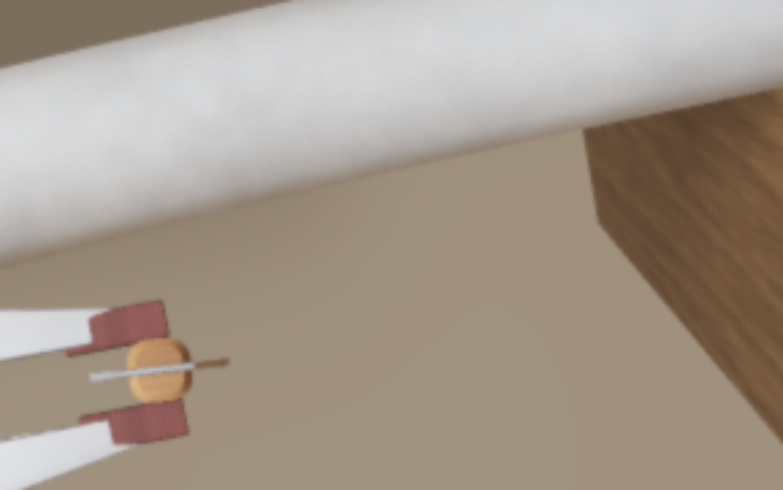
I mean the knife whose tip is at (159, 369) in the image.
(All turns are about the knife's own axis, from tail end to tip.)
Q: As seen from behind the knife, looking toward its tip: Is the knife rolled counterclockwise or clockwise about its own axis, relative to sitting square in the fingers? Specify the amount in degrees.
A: 5 deg counterclockwise

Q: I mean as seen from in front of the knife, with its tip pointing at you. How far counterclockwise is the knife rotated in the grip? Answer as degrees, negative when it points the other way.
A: -5

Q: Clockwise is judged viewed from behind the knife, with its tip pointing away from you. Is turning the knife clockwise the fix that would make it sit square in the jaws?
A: Yes

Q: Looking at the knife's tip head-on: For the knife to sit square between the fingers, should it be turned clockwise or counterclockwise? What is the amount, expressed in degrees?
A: 5 deg counterclockwise
